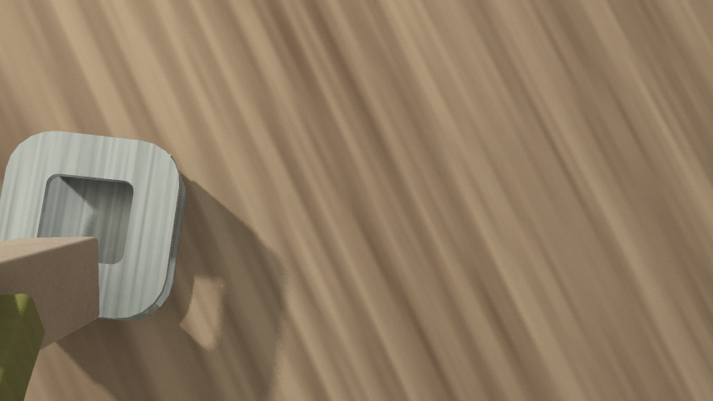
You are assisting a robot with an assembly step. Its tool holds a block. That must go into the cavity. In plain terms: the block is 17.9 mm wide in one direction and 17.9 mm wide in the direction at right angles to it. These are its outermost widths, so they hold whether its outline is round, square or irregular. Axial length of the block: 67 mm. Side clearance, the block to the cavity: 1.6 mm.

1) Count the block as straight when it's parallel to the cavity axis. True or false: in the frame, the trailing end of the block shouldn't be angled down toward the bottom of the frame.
True
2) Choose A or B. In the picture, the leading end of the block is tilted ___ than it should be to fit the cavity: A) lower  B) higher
B
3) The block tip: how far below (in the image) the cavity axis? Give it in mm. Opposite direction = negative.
16.8
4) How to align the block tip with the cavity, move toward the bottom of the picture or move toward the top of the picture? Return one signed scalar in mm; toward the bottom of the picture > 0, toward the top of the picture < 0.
-16.8
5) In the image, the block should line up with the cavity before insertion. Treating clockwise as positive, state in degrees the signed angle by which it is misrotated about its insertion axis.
-6.9°
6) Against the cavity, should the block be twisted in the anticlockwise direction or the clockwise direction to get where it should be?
clockwise
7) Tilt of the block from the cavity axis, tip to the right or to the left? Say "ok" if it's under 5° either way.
Right
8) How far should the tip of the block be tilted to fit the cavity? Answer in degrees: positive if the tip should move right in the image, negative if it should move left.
-6.4°
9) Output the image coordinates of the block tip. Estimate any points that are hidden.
(57,278)
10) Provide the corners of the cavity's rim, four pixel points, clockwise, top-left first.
(48,172), (135,181), (122,265), (33,256)
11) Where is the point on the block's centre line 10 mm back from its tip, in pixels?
(39,285)
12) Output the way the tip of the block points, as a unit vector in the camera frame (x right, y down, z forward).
[-0.04, -0.01, 1.00]
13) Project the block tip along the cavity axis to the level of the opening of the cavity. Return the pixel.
(82,286)
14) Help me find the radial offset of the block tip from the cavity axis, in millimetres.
16.8
